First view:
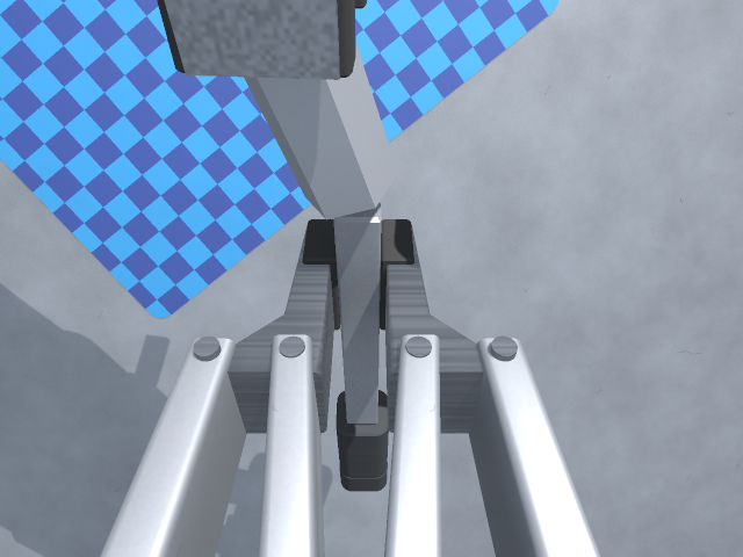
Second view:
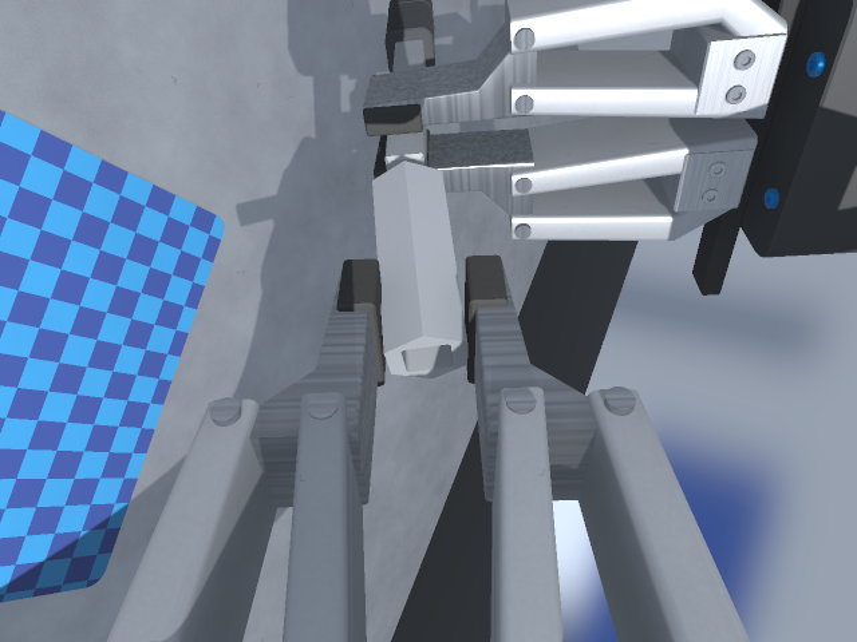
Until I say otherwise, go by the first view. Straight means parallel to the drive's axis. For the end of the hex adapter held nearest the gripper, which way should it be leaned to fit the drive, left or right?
right

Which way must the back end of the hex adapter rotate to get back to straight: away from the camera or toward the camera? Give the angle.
Away from the camera, 3°

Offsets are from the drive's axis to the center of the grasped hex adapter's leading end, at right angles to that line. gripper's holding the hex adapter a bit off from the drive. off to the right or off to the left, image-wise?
to the left

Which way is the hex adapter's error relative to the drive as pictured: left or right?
Left

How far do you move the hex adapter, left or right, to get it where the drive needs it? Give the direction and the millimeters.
1 mm right

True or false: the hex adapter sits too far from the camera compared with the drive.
False
